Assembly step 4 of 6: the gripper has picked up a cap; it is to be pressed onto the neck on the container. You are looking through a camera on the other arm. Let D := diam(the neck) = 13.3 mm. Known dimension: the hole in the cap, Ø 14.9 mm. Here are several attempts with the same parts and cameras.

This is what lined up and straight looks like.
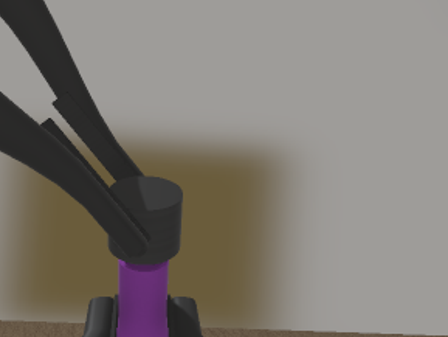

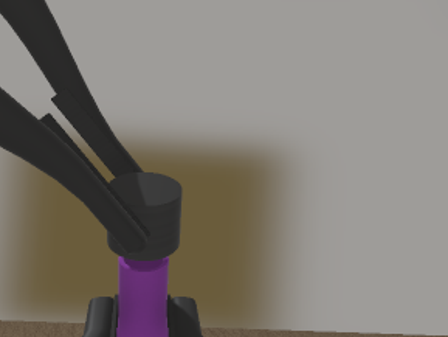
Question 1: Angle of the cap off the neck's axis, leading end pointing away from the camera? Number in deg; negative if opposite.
0
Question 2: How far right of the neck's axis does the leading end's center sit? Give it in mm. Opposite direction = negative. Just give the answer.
-0.2
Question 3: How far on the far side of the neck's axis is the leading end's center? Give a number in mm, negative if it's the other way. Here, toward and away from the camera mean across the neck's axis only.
0.0

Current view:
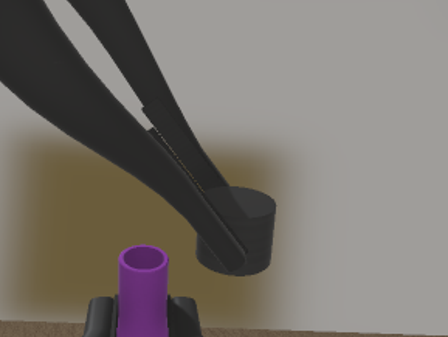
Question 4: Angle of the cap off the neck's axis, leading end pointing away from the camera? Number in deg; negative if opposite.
-4
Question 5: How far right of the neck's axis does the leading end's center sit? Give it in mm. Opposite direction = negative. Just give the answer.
23.0
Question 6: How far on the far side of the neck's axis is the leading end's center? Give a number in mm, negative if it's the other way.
-2.2
